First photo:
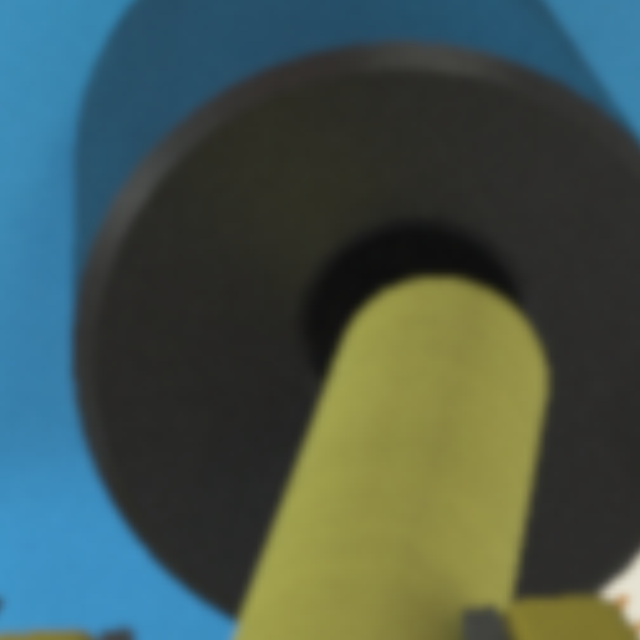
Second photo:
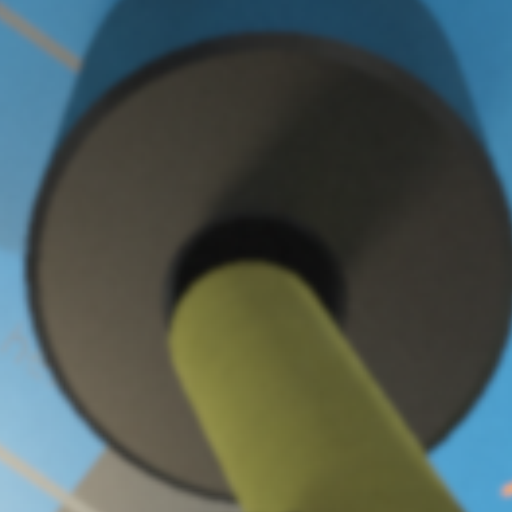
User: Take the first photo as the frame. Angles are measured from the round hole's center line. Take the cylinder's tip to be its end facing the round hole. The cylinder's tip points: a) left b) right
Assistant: b

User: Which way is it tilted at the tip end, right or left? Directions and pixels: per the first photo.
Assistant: right
